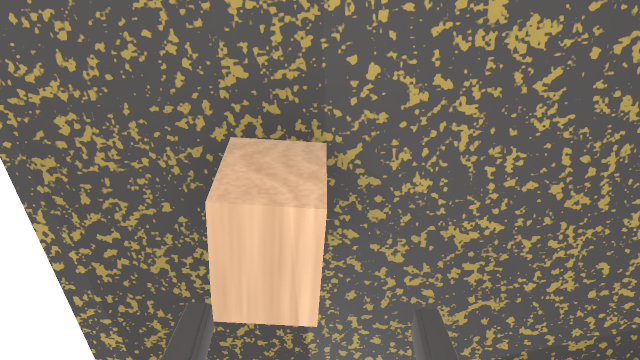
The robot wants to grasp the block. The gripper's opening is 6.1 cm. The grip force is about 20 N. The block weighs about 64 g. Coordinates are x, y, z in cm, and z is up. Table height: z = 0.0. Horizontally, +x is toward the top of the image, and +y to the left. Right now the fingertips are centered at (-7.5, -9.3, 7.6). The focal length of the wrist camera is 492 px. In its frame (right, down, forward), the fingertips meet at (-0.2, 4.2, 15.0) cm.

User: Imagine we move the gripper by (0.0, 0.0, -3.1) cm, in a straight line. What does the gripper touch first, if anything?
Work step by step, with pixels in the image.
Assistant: Path of the gripper's tip: (313, 318) to (314, 254)
Height above the table: 7.6 cm to 4.5 cm
After 2.6 cm, a finger hits the block at (225, 271).
Answer: The block

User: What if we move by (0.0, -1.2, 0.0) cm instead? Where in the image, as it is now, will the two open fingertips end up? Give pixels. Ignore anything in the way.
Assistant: (252, 315) and (451, 320)

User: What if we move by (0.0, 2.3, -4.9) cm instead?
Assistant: (179, 224) and (335, 228)

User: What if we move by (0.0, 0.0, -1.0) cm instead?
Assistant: (219, 292) and (407, 297)

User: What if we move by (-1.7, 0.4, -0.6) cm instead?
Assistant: (210, 339) and (392, 343)

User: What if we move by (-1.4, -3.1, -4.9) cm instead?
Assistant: (316, 251) and (466, 255)

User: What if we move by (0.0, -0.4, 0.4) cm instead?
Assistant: (222, 325) and (426, 331)

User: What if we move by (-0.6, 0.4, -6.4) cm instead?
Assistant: (234, 216) and (378, 220)
